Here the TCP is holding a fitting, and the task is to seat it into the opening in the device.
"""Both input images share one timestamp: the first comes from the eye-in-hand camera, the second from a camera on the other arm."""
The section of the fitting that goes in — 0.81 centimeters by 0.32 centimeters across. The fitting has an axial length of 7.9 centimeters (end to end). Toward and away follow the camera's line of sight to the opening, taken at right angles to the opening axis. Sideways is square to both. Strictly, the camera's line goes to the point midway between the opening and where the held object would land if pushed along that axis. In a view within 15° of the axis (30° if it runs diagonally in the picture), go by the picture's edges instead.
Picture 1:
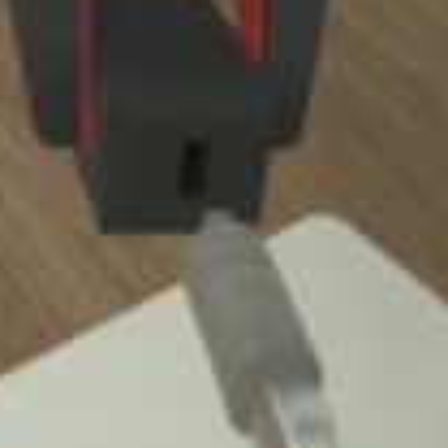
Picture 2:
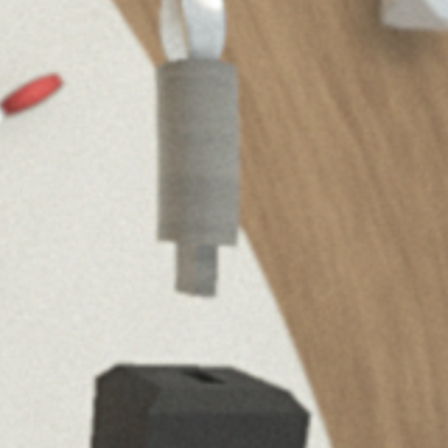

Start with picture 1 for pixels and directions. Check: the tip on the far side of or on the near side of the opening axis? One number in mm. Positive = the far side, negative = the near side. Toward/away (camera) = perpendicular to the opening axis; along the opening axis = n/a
+3.3

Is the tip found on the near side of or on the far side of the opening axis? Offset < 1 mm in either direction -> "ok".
Far side

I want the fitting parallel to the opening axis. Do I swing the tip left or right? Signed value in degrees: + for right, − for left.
0
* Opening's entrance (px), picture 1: (194, 169)
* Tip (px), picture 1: (211, 235)
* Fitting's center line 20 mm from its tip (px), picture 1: (251, 332)
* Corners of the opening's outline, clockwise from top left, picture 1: (183, 141), (210, 141), (204, 197), (177, 197)
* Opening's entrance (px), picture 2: (201, 376)
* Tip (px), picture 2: (194, 295)
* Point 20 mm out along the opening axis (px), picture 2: (209, 225)
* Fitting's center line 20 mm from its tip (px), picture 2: (197, 148)
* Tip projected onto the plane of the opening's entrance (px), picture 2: (189, 371)
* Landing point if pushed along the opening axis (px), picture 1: (192, 193)
